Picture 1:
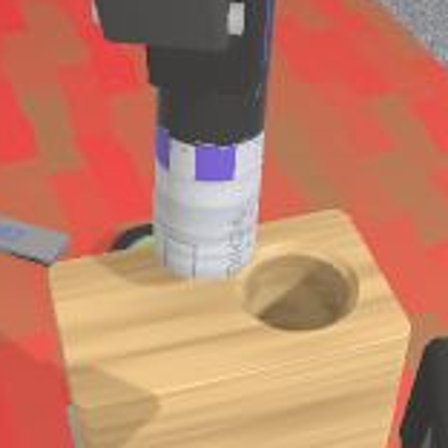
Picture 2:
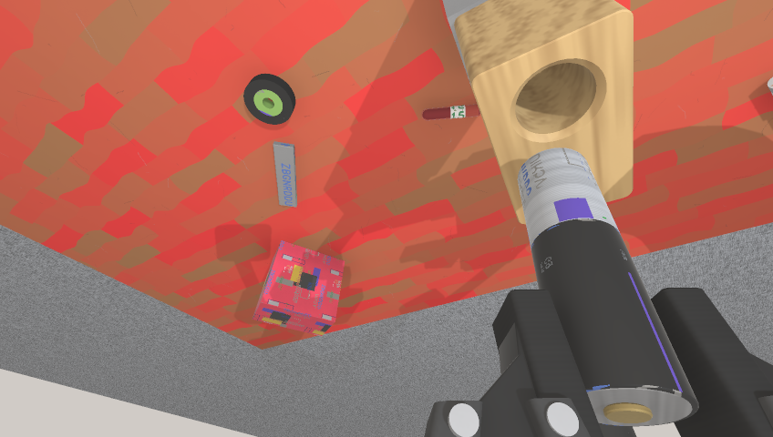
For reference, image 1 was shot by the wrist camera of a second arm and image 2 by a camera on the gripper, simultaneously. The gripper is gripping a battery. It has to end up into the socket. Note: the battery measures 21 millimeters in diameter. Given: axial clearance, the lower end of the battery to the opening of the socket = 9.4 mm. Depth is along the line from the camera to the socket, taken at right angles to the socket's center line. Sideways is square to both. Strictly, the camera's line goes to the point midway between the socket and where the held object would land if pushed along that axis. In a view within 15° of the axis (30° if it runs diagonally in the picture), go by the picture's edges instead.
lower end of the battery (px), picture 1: [203, 249]
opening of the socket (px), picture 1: [296, 284]
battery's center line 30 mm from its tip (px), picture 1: [210, 124]
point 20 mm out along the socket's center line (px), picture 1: [301, 215]
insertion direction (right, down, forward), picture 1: [-0.01, 0.80, 0.60]
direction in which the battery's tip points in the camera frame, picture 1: [-0.06, 0.86, 0.51]
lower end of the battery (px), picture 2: [551, 174]
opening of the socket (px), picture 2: [556, 104]
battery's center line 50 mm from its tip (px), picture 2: [594, 310]
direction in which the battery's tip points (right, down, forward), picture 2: [0.15, -0.70, 0.70]
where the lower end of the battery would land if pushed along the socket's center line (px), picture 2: [543, 157]
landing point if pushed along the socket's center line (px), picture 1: [204, 280]

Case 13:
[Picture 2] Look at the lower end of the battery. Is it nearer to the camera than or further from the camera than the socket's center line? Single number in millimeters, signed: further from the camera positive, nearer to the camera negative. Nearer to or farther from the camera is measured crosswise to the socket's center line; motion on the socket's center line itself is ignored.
+17

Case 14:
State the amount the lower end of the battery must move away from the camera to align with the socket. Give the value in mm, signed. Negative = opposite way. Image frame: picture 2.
-17

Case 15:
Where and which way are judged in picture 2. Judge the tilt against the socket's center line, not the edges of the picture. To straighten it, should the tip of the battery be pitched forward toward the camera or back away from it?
The tip should be pitched forward toward the camera.

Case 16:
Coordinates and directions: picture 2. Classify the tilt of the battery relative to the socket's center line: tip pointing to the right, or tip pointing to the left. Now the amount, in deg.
right, 4°

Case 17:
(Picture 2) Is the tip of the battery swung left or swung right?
It's swung right.

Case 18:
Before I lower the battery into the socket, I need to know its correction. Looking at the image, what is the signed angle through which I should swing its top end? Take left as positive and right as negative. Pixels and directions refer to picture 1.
3°
